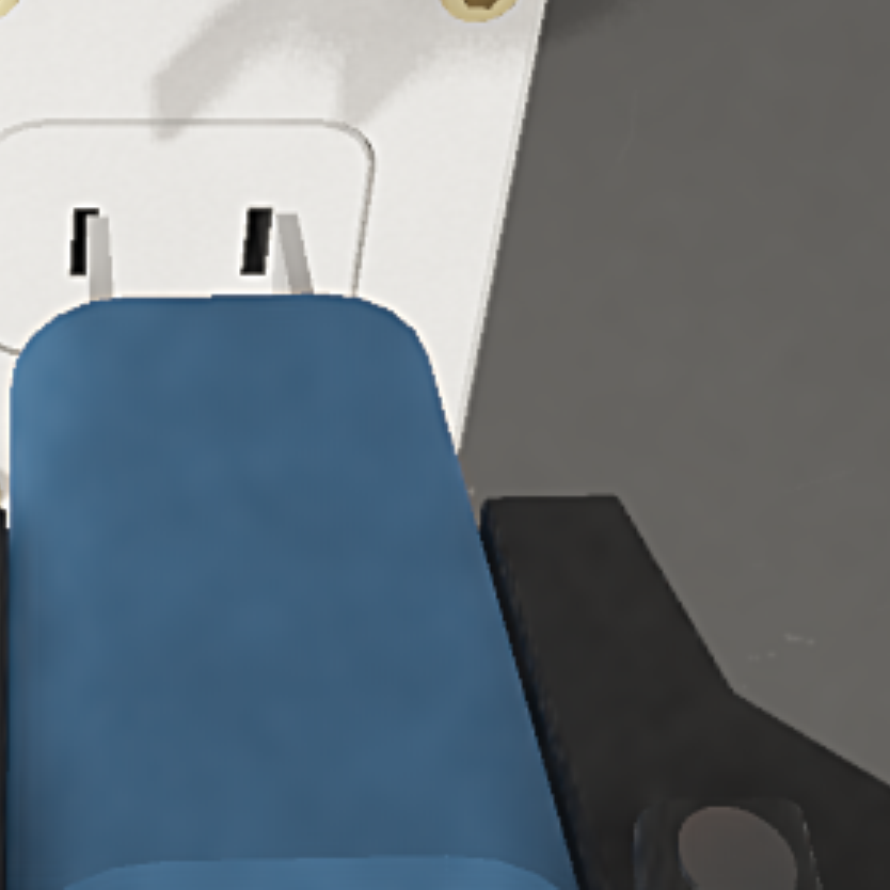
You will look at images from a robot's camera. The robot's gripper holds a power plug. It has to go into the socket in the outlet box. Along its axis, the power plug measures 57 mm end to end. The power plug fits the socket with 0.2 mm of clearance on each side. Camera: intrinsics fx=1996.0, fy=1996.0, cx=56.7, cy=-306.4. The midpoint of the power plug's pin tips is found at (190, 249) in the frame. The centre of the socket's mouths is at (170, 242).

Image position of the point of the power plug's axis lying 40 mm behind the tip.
(255, 762)
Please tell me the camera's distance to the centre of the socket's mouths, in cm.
15.2 cm
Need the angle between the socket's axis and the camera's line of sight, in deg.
44 degrees
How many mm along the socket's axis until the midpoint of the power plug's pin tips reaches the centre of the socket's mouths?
8 mm
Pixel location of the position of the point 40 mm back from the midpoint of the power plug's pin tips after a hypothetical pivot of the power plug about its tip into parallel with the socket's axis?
(278, 822)
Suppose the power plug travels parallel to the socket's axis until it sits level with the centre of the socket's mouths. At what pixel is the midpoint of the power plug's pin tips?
(178, 166)
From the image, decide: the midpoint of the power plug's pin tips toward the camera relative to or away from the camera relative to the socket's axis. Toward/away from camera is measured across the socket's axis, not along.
Toward
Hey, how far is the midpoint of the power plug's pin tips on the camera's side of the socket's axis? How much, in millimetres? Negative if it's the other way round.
7
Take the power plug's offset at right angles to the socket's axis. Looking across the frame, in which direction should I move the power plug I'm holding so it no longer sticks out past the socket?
To the left.
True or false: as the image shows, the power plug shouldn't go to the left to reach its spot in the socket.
False
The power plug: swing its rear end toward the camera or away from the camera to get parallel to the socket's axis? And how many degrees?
Away, 7 degrees
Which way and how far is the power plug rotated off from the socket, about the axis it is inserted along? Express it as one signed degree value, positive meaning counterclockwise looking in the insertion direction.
+3°
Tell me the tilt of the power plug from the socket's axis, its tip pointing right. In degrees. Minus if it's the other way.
1
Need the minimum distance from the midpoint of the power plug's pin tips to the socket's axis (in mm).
7 mm
